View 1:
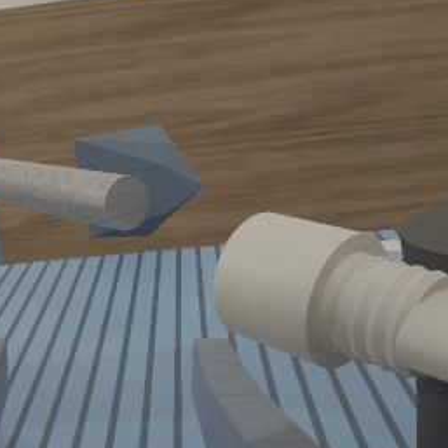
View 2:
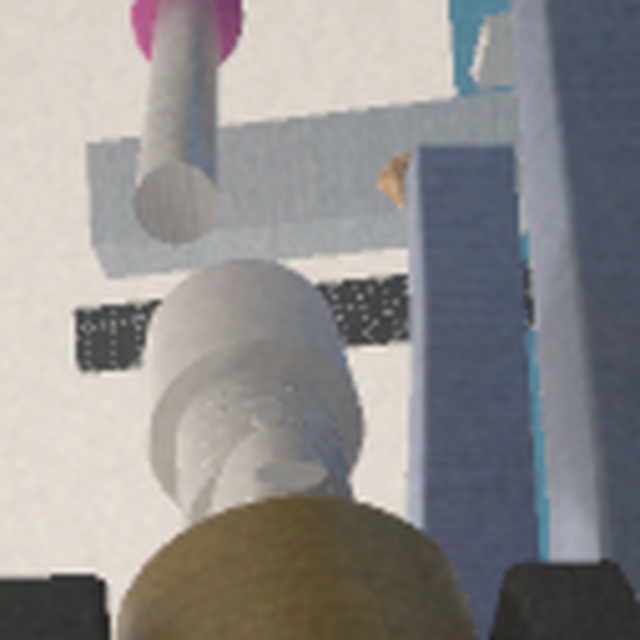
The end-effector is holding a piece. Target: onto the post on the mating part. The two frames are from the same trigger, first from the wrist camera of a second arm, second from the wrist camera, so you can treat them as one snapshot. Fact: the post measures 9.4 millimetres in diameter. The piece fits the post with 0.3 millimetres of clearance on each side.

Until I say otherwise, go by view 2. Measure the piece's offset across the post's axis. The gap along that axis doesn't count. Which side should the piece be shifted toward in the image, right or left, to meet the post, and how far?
Left, 6.7 mm
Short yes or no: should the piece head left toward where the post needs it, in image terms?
Yes
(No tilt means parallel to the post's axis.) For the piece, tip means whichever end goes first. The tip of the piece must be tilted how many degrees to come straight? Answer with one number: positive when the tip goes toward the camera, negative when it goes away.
+4°
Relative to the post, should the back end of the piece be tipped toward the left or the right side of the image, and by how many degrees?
Toward the left side, 4 degrees
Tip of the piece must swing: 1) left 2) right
2
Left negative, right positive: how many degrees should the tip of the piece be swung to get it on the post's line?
4°
